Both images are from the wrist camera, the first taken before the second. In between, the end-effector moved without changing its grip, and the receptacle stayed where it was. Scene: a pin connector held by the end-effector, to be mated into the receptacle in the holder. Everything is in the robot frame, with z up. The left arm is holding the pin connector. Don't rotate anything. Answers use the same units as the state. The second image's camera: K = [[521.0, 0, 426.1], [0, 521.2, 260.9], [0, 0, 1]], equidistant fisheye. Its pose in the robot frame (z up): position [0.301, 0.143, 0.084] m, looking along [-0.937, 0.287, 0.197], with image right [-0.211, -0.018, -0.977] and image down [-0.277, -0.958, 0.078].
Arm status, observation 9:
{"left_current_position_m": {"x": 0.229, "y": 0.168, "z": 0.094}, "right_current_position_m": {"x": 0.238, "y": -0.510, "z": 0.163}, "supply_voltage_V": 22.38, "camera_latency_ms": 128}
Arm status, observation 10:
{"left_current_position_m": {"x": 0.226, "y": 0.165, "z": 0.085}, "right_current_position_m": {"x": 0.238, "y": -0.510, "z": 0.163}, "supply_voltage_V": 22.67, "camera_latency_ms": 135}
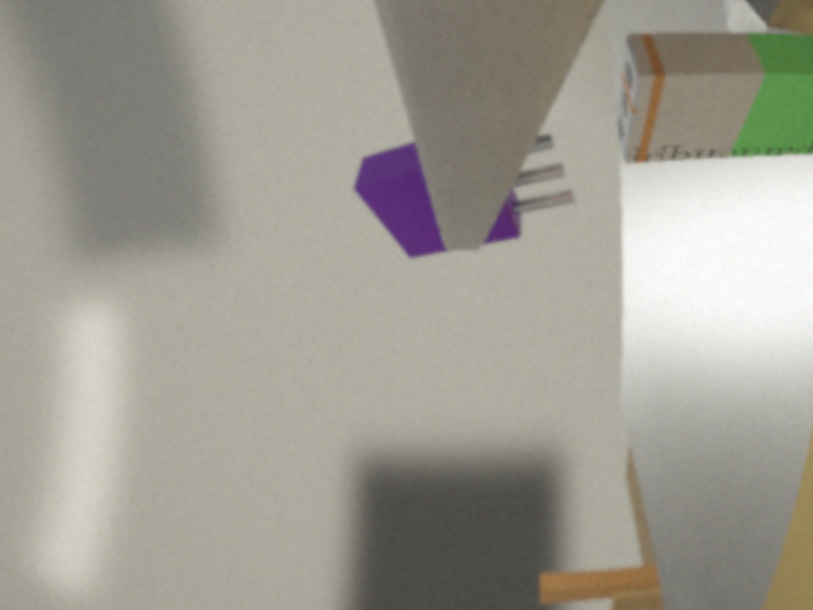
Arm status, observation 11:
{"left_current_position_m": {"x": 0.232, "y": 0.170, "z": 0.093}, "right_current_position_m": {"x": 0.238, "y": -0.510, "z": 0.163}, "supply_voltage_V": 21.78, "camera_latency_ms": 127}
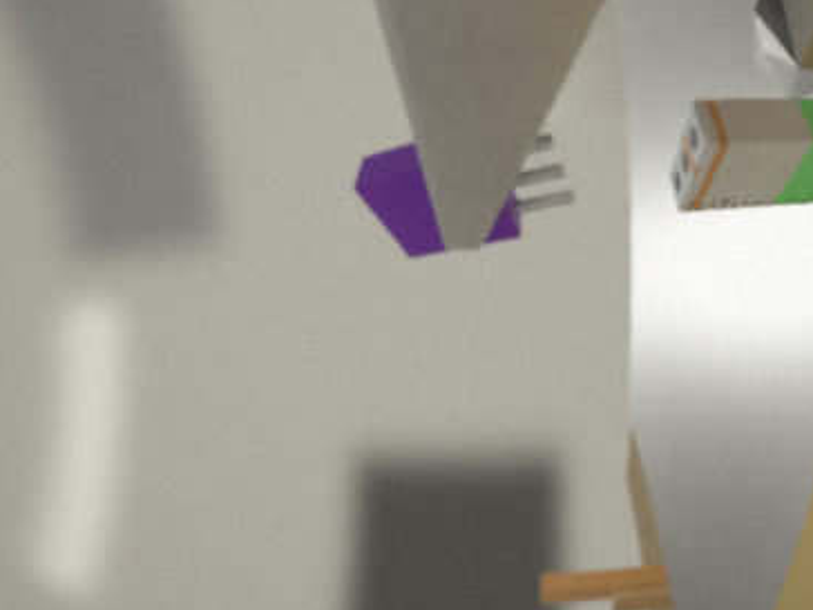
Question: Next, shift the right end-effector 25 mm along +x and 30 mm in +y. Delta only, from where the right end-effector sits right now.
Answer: {"x": 0.025, "y": 0.030, "z": 0.000}
